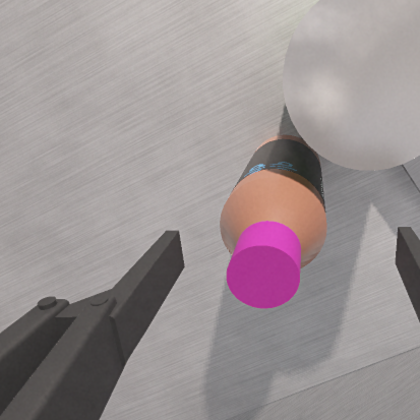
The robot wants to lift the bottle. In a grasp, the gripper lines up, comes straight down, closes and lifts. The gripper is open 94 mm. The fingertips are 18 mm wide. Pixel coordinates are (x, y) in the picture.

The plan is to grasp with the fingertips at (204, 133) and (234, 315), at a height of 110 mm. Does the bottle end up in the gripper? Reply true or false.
false
